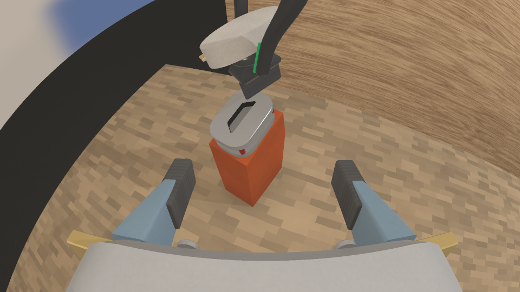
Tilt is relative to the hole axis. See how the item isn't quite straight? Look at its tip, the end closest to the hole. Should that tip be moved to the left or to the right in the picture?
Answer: Left

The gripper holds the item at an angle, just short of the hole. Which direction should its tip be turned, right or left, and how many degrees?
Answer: Left, 3 degrees

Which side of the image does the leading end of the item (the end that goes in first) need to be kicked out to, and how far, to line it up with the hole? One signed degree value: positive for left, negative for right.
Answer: 3°

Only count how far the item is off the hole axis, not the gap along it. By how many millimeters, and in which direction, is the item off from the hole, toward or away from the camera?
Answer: 6.9 mm away from the camera

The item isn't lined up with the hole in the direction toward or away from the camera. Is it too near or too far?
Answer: Too far

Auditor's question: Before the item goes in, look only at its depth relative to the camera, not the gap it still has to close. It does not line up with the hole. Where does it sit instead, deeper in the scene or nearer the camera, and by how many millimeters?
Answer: Deeper in the scene, 6.9 mm

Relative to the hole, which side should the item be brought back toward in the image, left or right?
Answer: Left

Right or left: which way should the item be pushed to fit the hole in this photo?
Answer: It should be pushed to the left.

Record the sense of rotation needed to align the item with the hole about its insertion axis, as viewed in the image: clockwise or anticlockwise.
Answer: anticlockwise

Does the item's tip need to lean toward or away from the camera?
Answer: It needs to lean away from the camera.

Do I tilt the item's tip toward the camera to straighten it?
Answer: No.

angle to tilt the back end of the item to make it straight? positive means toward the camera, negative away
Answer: +4°
